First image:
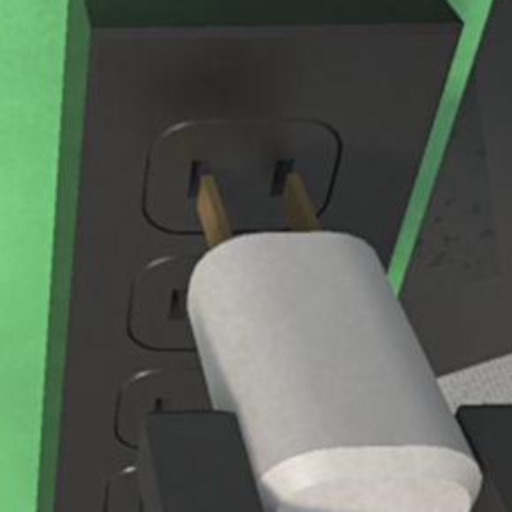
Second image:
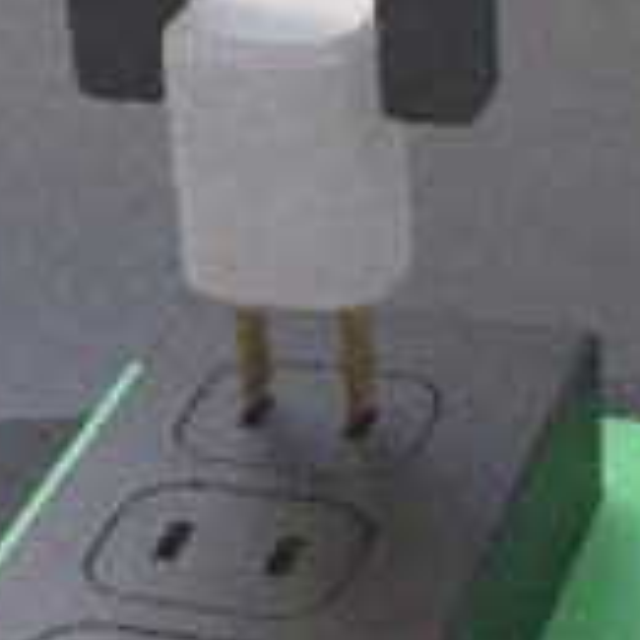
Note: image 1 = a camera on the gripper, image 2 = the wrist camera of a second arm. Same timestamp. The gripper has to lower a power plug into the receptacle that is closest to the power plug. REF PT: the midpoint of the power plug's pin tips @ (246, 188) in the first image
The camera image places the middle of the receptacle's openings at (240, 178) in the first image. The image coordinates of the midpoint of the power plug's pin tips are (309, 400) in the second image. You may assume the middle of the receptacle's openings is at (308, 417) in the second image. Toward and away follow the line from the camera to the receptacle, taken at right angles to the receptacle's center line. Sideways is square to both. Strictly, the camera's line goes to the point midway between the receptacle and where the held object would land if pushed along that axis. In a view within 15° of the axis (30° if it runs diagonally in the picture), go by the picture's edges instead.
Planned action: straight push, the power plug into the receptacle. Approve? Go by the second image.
Yes. It's lined up and straight, so guide it straight in.

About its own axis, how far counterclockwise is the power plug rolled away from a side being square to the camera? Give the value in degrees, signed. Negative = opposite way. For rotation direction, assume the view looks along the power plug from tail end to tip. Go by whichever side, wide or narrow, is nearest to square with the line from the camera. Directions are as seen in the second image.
-20.5
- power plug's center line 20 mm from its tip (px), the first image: (286, 297)
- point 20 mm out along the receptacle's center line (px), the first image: (278, 284)
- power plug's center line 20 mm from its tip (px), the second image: (297, 249)
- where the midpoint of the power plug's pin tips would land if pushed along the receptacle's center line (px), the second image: (311, 416)
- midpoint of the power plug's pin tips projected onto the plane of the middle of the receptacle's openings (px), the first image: (242, 178)

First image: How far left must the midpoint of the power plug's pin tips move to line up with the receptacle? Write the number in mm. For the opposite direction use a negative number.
0.3

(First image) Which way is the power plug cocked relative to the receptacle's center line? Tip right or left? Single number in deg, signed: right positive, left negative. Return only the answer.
0.1
